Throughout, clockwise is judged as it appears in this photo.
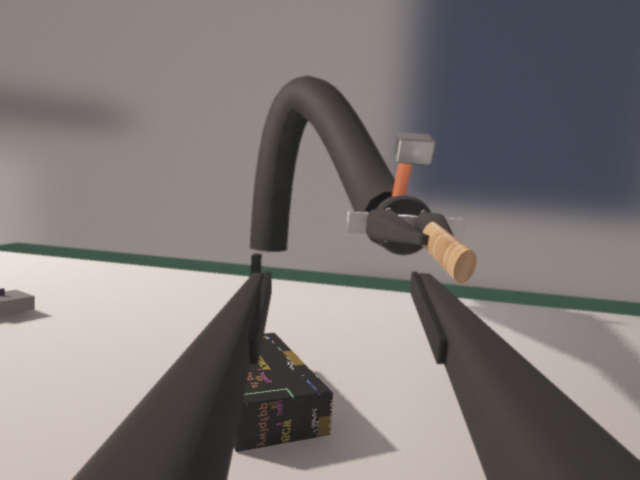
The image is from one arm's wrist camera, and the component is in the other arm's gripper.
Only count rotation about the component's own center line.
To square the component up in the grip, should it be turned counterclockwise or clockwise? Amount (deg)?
counterclockwise, 12 deg
